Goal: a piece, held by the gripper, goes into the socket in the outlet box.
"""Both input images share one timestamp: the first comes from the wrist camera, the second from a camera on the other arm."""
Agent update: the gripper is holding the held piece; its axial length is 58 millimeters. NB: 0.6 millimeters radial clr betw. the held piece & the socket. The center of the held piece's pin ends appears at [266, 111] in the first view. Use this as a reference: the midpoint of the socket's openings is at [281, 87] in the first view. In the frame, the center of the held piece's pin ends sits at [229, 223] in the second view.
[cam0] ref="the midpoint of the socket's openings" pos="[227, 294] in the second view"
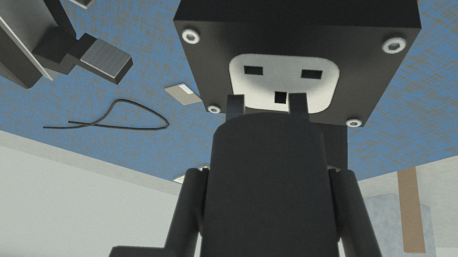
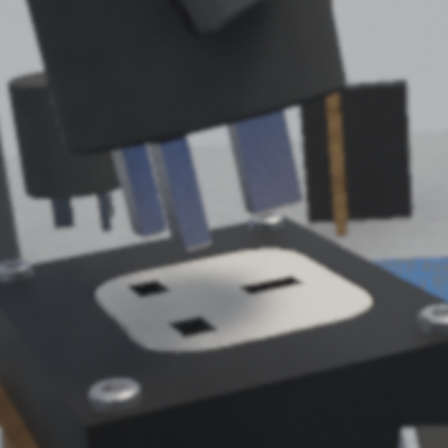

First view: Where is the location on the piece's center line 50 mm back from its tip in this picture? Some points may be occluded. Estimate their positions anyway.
[267, 245]
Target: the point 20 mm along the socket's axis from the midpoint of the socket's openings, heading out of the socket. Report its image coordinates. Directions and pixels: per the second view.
[213, 167]
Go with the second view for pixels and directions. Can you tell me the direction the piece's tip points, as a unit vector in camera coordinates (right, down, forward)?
[0.22, 0.93, 0.29]
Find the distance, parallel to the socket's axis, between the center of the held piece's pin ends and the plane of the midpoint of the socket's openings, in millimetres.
12 mm
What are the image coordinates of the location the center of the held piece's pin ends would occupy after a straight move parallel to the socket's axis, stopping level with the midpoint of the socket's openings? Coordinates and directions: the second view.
[237, 301]
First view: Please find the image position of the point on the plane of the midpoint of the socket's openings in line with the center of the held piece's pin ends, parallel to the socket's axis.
[270, 86]
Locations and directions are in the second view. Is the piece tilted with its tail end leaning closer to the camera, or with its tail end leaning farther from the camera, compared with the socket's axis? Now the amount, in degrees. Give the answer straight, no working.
Farther, 5.9°
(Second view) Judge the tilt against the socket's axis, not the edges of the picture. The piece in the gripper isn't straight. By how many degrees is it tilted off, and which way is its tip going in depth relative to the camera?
5.9°, tip toward the camera
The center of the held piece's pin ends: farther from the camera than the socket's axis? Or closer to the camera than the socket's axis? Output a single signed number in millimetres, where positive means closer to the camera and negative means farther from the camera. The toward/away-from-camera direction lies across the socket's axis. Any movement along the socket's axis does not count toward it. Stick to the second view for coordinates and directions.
4
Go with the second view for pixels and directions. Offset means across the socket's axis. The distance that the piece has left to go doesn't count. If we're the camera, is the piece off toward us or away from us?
toward us
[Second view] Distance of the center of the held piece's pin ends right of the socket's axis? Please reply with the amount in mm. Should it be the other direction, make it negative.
1
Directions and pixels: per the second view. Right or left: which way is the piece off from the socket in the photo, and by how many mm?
Right, 1 mm
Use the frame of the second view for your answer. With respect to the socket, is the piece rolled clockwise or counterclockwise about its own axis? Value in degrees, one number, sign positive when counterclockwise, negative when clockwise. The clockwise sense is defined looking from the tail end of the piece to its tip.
0.0
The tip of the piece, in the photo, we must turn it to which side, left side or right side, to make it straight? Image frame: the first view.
right
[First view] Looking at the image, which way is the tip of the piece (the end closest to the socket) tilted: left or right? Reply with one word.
left
